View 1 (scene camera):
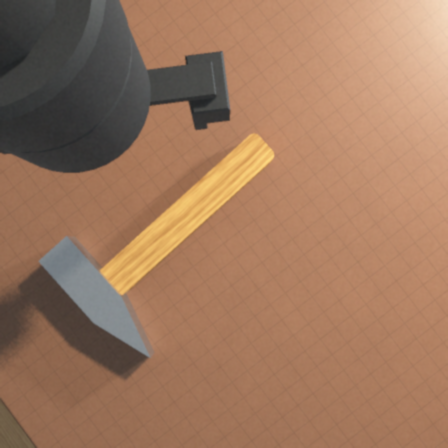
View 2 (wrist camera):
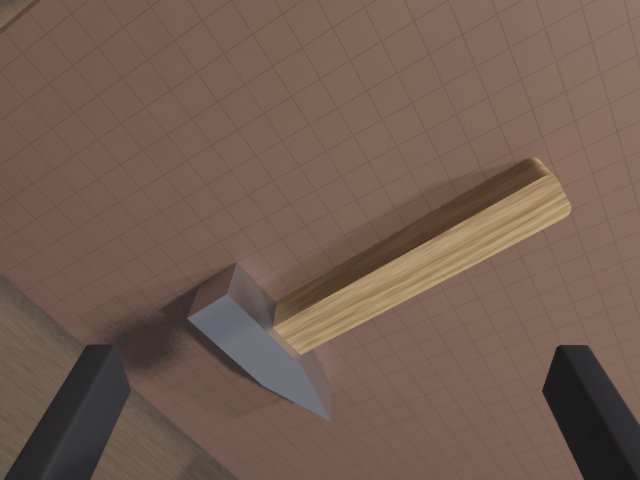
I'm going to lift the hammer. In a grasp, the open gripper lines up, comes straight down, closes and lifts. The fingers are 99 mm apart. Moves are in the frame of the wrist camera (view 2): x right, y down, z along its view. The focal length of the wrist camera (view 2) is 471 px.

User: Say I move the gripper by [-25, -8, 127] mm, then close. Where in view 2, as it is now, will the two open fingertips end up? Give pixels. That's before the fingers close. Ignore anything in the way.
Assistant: [179, 285] and [375, 284]

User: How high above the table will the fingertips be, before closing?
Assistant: 8 mm

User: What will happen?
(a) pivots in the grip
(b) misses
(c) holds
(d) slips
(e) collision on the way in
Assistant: e

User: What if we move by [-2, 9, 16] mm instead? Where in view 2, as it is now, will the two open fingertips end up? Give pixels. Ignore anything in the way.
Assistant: [141, 388] and [512, 389]

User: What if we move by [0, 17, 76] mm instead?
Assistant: [203, 360] and [454, 361]
